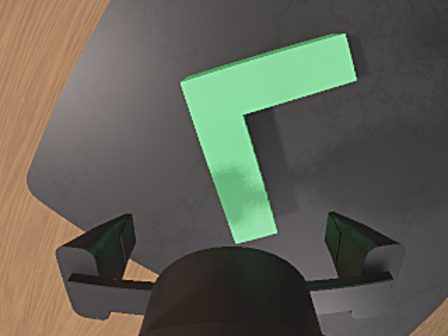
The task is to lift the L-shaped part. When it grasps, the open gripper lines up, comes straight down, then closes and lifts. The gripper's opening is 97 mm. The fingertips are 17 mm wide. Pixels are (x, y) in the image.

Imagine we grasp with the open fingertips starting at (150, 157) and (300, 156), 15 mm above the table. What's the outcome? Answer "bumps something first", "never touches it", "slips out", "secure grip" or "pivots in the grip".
secure grip
